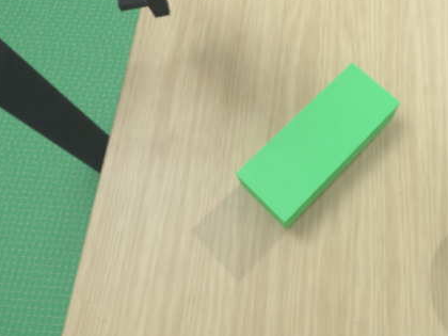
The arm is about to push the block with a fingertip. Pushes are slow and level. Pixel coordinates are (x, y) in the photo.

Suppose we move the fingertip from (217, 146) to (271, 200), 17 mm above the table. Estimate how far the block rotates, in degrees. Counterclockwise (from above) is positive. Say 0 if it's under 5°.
24
